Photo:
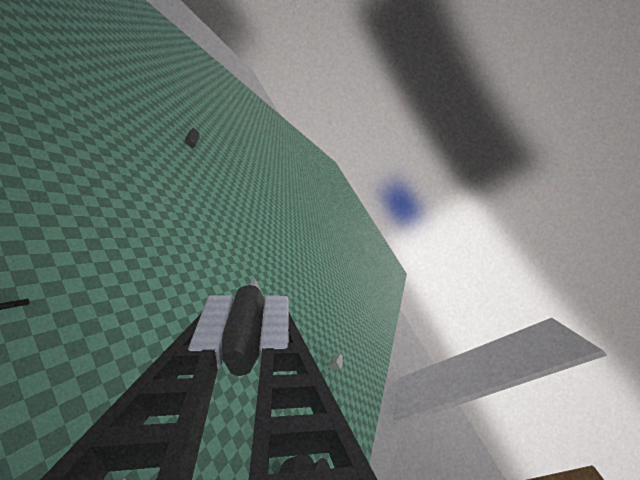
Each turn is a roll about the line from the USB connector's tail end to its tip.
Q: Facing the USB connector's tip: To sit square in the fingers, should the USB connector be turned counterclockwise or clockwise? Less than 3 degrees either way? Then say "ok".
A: counterclockwise

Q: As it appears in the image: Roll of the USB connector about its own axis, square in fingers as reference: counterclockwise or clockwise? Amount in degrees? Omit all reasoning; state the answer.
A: counterclockwise, 18 degrees

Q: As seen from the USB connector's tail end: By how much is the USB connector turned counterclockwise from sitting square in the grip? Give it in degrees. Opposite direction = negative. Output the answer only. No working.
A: 18
